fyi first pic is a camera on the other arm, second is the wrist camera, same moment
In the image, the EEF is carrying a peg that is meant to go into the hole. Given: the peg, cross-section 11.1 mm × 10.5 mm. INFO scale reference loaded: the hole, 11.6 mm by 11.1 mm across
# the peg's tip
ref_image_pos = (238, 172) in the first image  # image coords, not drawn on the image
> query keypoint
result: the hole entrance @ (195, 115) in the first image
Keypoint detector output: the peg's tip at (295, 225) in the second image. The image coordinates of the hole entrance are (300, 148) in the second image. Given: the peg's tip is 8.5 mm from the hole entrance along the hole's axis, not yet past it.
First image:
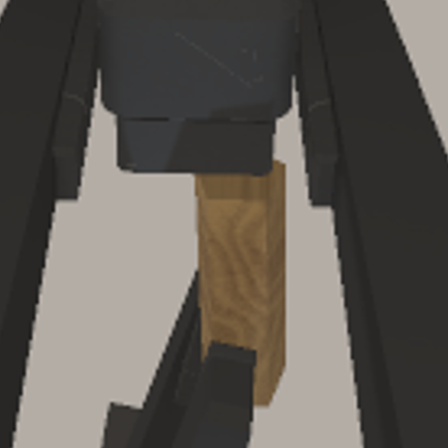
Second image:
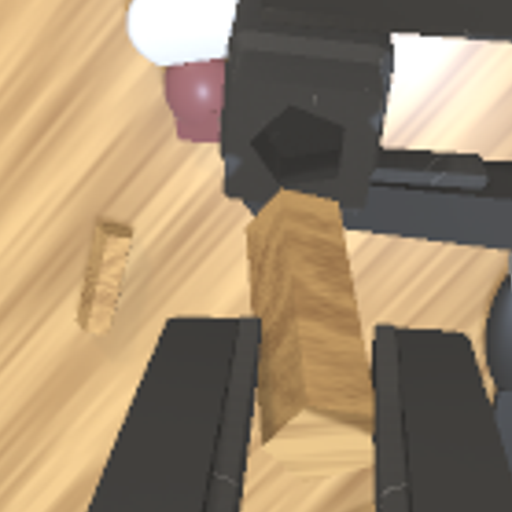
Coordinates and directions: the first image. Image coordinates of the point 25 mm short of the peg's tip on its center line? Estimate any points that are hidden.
(242, 333)
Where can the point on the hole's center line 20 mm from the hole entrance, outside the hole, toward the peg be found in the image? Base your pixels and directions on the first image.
(193, 235)
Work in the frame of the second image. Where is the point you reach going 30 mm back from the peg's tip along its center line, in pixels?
(322, 429)
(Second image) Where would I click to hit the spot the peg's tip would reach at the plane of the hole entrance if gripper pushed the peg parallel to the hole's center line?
(299, 184)
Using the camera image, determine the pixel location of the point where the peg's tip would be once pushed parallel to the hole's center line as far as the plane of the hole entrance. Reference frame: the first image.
(241, 119)
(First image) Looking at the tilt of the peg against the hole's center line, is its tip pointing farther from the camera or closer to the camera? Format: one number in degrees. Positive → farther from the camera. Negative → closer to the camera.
8
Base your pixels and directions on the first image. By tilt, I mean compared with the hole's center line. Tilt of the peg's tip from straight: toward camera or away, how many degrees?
Away, 8°
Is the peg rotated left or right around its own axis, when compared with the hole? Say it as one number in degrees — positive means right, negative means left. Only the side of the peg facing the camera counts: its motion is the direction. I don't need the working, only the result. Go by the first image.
-4
